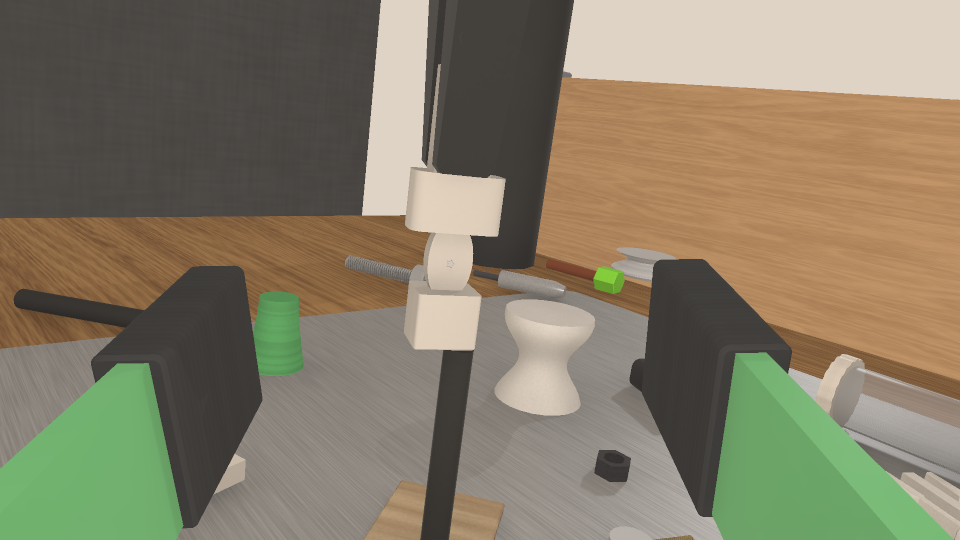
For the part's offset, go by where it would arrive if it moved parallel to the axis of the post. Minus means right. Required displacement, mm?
-4.3 mm
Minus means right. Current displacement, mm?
4.3 mm
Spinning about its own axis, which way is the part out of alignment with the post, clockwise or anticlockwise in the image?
It's out anticlockwise.
